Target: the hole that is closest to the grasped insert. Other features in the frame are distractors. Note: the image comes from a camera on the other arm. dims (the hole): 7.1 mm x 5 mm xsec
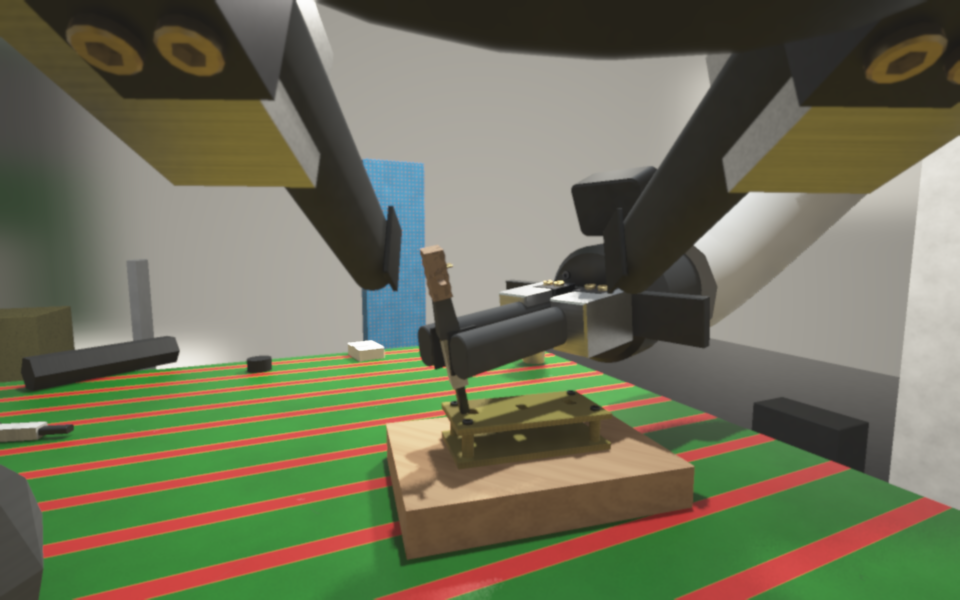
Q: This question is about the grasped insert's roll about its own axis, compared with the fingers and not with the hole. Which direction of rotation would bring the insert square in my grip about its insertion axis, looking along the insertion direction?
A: Counterclockwise
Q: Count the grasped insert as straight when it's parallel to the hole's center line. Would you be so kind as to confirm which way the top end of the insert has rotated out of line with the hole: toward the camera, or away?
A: Toward
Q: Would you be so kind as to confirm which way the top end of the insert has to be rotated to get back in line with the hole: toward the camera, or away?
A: Away
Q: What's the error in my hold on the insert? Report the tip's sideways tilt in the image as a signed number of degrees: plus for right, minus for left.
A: 10°
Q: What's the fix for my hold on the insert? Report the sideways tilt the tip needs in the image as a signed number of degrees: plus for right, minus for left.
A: -10°
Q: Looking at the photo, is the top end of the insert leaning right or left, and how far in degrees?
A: Left, 10°
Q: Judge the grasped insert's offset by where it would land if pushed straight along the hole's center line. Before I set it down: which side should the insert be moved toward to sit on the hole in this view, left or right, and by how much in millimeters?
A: Right, 4 millimeters
